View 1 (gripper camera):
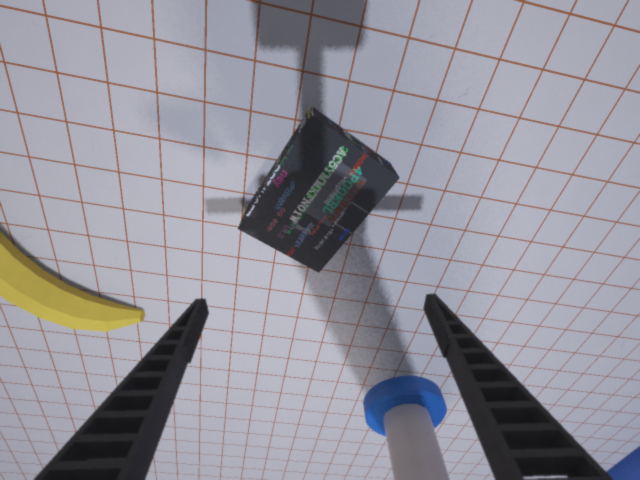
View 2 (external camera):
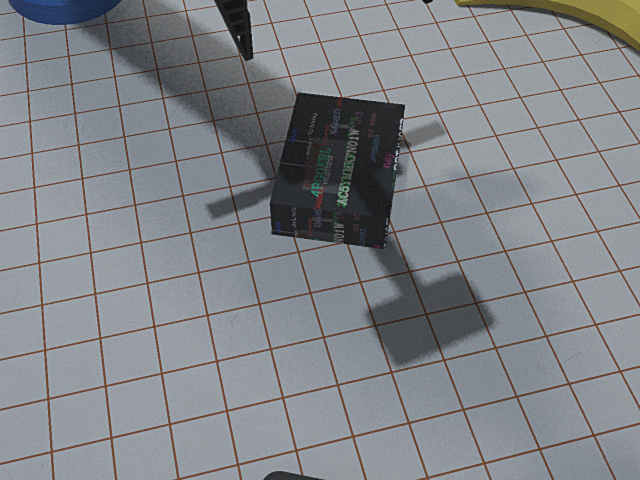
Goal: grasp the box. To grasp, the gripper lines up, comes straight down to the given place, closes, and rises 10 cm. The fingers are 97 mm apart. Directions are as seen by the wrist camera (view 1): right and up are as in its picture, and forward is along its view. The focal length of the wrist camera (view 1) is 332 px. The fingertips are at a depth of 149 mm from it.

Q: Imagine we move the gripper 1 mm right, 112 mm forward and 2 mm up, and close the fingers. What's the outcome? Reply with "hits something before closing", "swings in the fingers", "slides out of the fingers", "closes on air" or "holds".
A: closes on air

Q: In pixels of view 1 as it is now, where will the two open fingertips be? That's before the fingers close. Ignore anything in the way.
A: (257, 274) and (380, 271)

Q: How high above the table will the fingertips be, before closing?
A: 18 mm
